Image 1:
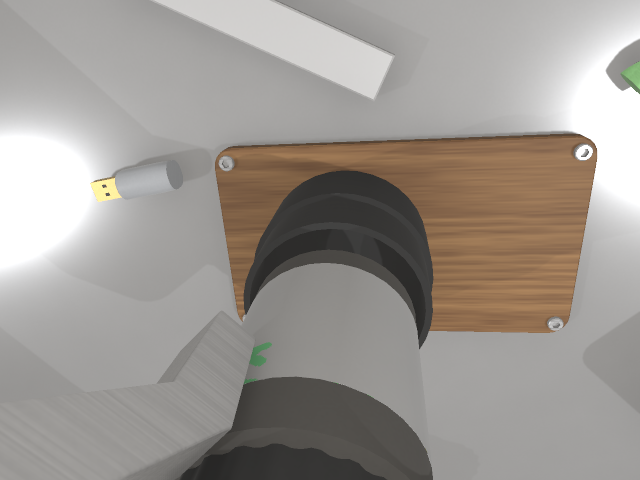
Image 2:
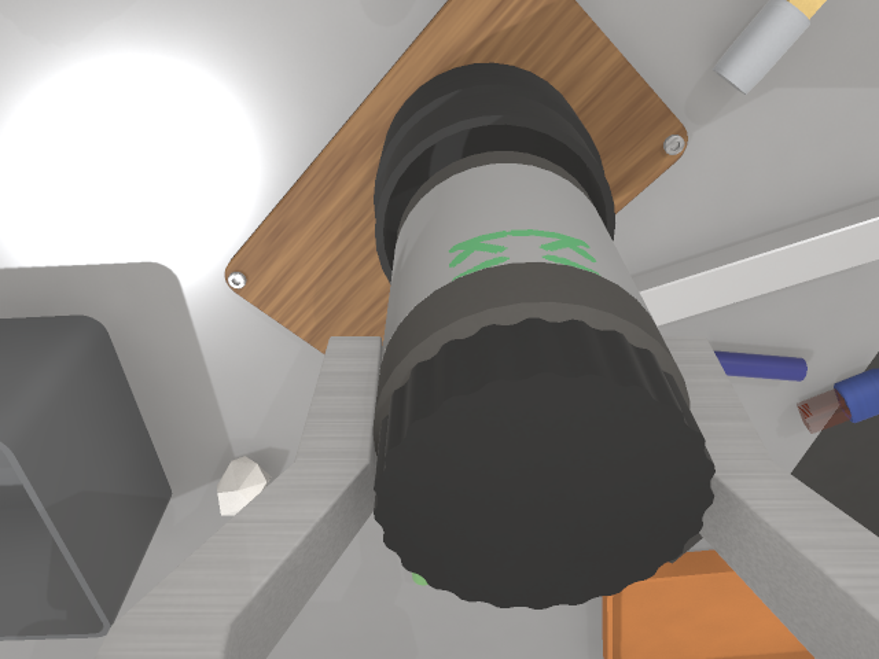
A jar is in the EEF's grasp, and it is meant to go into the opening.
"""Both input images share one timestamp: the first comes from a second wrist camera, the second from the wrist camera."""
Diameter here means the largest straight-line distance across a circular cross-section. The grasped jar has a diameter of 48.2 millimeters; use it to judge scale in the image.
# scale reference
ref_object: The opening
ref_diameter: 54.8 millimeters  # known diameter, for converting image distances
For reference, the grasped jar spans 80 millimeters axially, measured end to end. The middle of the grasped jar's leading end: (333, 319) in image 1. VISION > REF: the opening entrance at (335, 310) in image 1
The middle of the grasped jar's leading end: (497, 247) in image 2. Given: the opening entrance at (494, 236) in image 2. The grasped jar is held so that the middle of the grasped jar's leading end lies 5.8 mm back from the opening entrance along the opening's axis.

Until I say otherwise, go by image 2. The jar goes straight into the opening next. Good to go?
Yes. It's lined up and straight, so guide it straight in.
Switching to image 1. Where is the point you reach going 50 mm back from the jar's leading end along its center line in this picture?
(309, 457)
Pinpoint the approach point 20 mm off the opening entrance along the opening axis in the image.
(329, 349)
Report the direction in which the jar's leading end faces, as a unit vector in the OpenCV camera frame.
[0.12, -0.40, 0.91]
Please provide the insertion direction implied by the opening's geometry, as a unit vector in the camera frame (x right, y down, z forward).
[0.12, -0.41, 0.91]
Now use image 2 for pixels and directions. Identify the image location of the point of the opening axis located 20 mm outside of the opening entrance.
(501, 275)
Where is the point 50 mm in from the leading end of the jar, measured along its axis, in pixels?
(519, 374)
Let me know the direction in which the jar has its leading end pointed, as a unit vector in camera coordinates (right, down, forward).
[0.00, -0.55, 0.84]
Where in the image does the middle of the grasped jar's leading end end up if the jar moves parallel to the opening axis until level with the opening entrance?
(495, 237)
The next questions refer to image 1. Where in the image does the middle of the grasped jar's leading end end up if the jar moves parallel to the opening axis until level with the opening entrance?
(335, 309)
